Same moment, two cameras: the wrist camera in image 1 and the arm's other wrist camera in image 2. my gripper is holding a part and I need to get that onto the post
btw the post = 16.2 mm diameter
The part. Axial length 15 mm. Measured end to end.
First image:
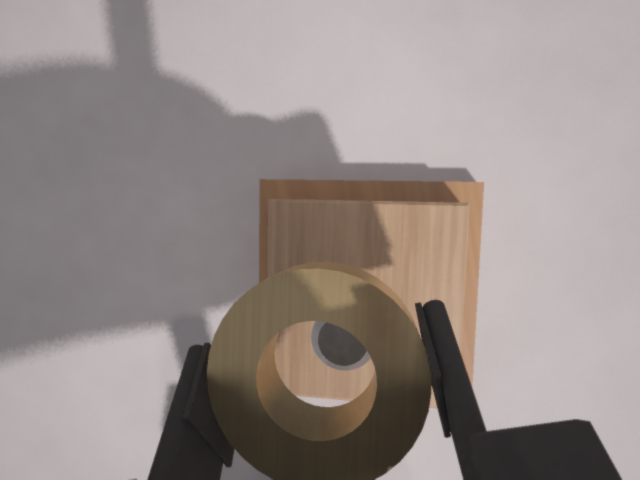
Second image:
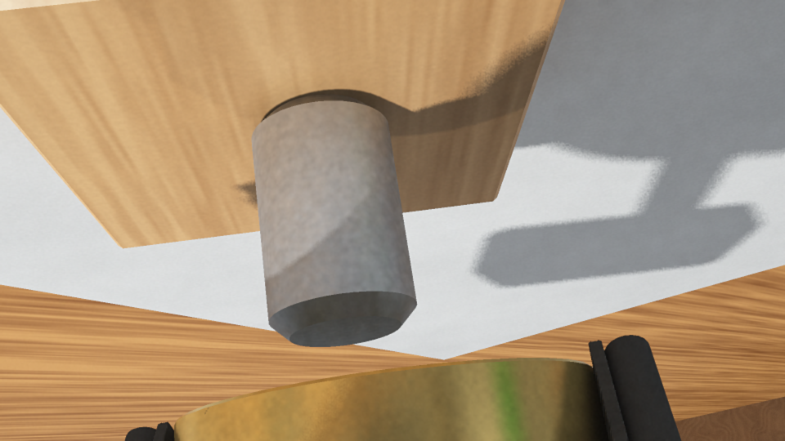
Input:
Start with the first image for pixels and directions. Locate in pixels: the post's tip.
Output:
(342, 341)

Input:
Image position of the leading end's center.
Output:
(324, 356)

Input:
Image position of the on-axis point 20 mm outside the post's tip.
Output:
(333, 374)

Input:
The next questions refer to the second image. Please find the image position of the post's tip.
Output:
(345, 332)

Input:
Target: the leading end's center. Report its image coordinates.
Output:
(386, 400)

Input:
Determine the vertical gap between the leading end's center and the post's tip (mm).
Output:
8 mm

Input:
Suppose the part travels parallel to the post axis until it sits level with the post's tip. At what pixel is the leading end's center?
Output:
(376, 325)

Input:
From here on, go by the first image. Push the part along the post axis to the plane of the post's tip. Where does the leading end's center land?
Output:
(329, 344)

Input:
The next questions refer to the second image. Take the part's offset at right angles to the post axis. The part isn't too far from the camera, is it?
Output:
No, it isn't.

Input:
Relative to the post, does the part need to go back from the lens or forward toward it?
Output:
Back from the lens, 1 mm.

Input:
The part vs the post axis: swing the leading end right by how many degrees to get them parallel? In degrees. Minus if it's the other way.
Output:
-1

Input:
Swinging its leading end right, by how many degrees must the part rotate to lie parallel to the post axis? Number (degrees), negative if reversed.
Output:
-1

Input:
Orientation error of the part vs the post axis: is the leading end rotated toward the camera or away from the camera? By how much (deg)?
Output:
Toward, 2°

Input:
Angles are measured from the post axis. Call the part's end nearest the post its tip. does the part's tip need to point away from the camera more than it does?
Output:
yes
